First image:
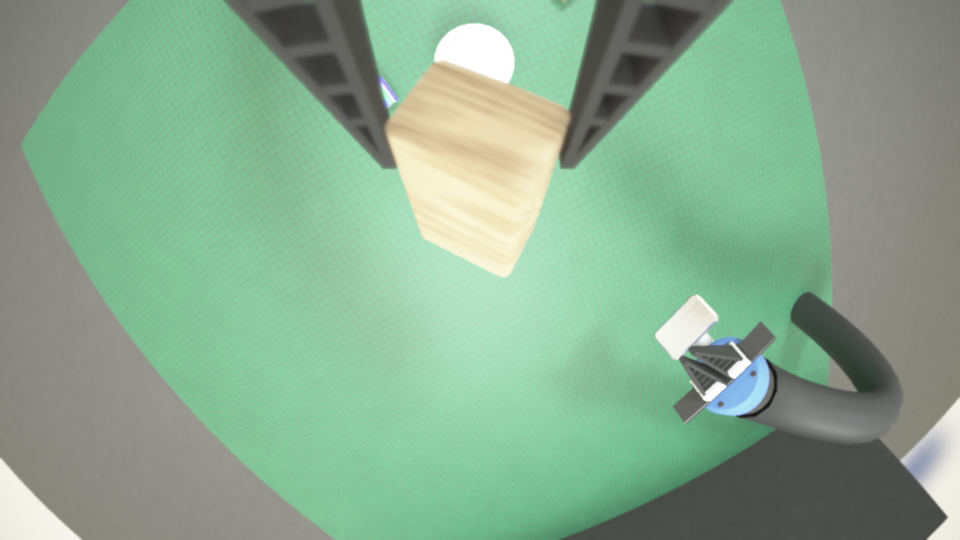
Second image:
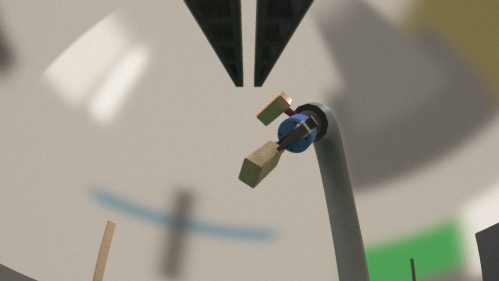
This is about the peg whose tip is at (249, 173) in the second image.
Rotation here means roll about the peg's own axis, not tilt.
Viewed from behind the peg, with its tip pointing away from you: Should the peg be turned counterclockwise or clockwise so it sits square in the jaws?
Counterclockwise
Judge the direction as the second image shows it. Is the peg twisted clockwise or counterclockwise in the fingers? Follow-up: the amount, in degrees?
Counterclockwise, 27°
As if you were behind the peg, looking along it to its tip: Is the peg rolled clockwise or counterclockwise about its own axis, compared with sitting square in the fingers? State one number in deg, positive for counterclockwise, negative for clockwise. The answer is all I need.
-27
